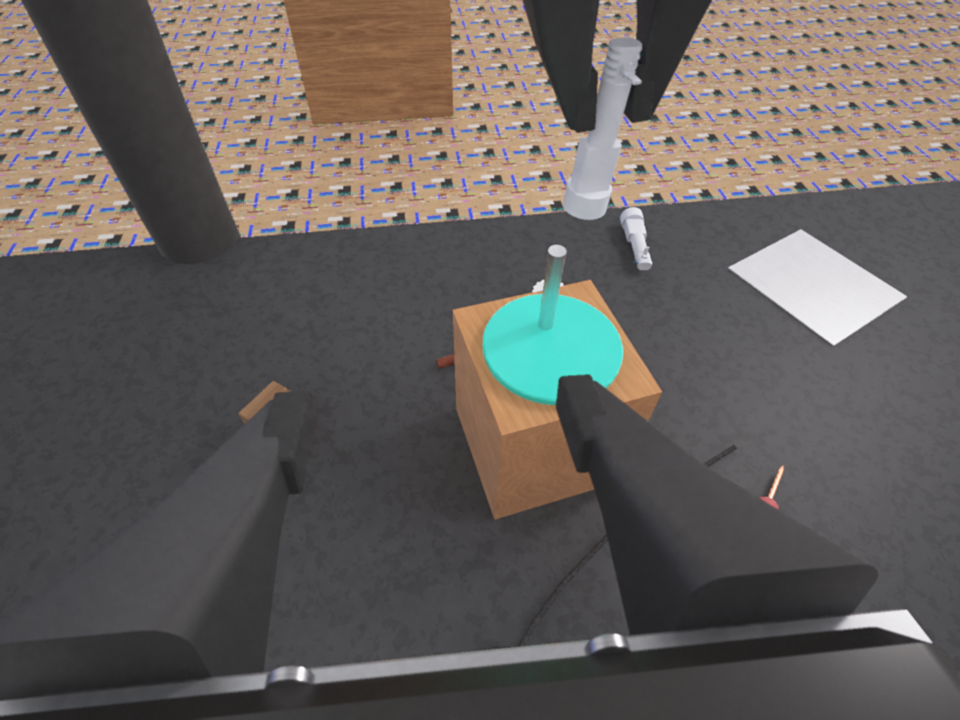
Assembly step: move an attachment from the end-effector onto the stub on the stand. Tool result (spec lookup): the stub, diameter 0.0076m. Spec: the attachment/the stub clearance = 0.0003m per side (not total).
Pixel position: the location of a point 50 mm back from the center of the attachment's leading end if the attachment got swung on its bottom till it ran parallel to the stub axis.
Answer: (607, 85)

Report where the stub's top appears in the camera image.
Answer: (557, 250)

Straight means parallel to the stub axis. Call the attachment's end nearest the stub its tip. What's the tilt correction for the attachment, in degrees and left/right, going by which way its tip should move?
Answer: 2.8° right

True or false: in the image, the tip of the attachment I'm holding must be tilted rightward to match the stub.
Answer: True

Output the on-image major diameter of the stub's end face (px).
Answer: 18 px

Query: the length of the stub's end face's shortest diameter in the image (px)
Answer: 12 px

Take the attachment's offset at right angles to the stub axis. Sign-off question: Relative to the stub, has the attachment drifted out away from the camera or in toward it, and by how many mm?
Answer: Out away from the camera, 15 mm

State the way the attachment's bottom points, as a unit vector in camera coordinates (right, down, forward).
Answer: [-0.07, 0.63, 0.77]

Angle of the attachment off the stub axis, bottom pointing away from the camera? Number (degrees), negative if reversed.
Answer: -1.3

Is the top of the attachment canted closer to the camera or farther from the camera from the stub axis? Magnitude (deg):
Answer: farther, 1.3°

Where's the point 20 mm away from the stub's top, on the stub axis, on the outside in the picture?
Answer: (563, 211)

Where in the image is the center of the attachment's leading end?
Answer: (584, 206)

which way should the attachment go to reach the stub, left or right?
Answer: left

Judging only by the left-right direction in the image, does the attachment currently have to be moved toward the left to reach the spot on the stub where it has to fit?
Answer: Yes

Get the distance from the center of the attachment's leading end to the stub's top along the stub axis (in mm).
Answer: 13 mm

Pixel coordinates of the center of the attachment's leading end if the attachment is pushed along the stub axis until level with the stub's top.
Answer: (579, 231)
